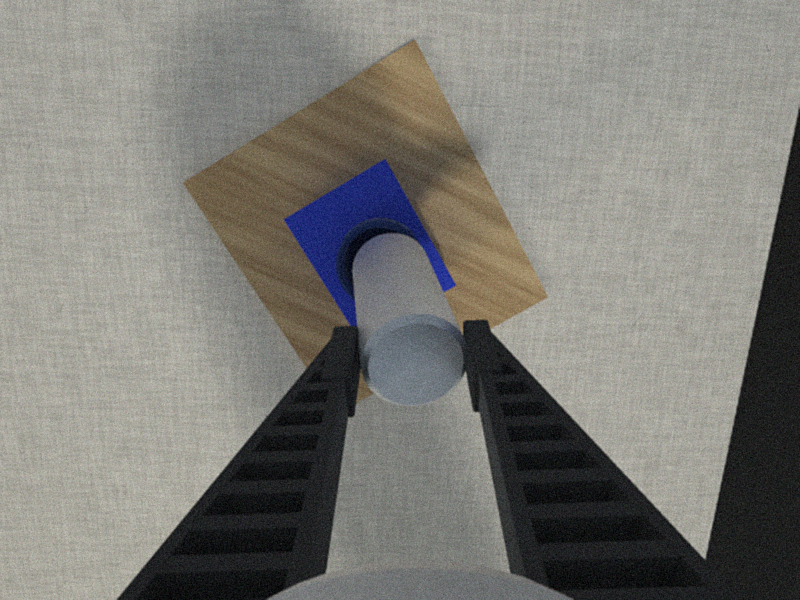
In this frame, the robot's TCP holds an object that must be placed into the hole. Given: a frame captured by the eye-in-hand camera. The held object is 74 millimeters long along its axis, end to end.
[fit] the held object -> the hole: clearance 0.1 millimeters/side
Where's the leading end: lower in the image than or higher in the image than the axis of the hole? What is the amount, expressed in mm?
0 mm
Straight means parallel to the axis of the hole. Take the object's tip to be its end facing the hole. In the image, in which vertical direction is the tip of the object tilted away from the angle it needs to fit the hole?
Up
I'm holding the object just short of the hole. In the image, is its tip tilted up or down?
Up
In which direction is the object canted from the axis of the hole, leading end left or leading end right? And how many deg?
4° left
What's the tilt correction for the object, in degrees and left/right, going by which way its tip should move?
4° right
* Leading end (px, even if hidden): (390, 268)
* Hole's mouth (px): (380, 265)
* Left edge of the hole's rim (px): (343, 265)
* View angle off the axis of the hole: 10°
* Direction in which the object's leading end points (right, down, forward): [-0.12, -0.43, 0.89]
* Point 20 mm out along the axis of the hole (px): (380, 274)
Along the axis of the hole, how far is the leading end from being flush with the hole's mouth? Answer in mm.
Unclear when looking along the axis: roughly 0 to 16 mm. A look from the side would settle it.
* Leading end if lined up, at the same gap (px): (380, 269)
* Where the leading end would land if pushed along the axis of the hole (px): (390, 264)
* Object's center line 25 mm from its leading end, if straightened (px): (392, 280)
